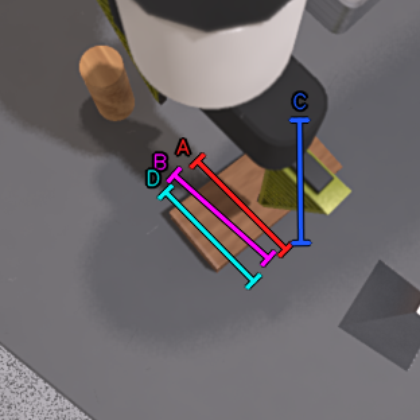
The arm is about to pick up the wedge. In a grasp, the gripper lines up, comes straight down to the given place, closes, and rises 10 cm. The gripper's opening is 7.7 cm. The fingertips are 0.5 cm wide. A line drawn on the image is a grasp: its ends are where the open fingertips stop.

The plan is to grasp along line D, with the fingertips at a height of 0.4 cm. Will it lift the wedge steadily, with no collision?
Yes.
